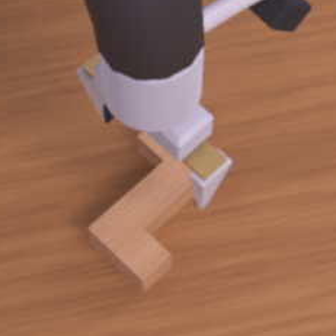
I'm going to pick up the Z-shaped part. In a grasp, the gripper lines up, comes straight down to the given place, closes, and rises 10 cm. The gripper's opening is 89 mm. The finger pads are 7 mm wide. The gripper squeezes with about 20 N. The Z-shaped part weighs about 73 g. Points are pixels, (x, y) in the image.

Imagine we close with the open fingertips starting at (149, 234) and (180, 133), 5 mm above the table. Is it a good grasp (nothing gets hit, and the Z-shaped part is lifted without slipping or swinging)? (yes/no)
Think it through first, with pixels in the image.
Way in: a finger hits the Z-shaped part at (144, 224).
Answer: no
